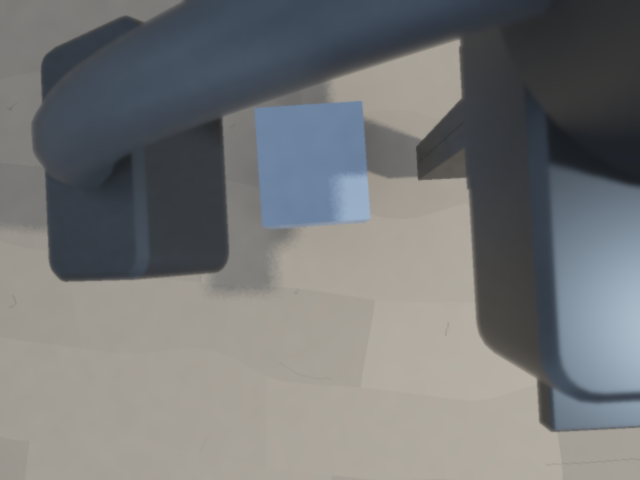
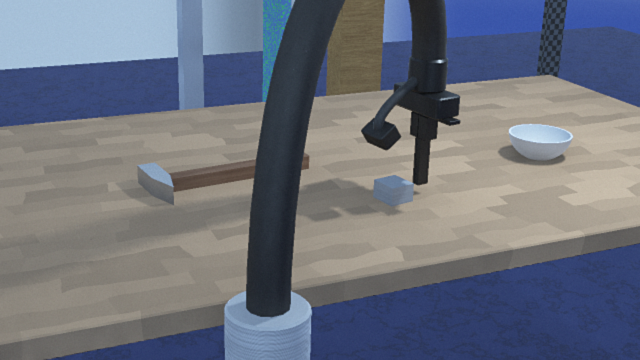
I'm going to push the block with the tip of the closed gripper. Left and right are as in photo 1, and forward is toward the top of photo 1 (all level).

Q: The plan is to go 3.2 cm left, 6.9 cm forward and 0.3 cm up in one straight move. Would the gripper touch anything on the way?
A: No
